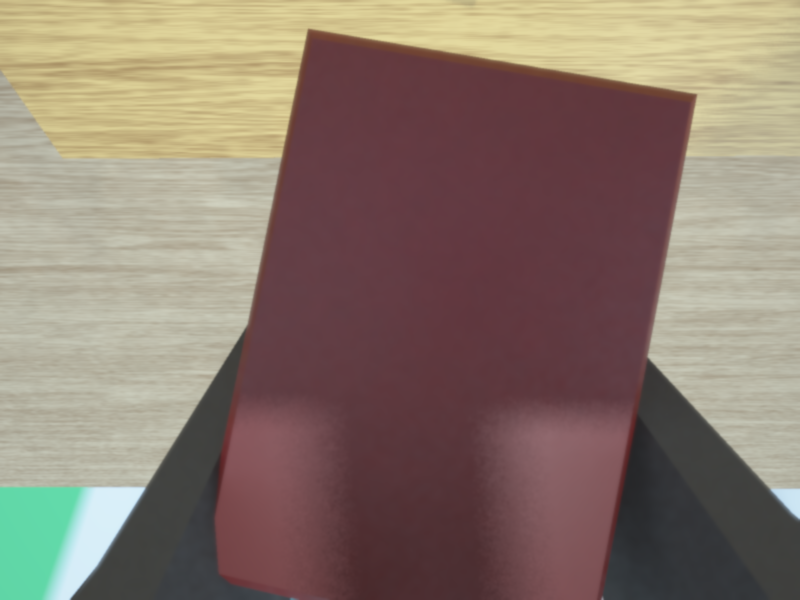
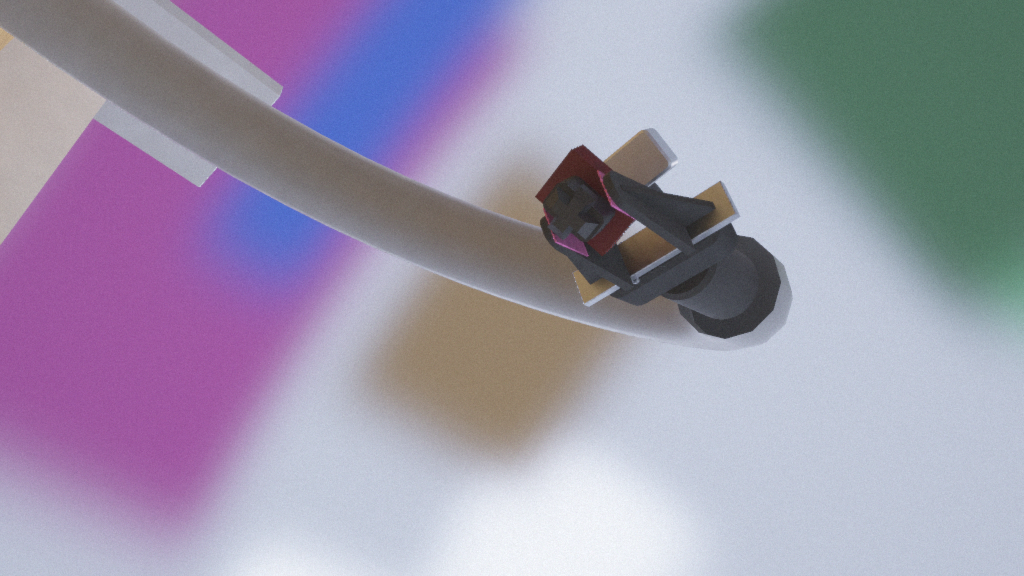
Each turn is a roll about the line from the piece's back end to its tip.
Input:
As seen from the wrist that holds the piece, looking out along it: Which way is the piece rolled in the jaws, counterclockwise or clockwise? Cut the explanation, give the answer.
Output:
Clockwise

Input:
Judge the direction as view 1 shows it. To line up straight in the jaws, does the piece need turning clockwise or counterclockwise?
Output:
Counterclockwise
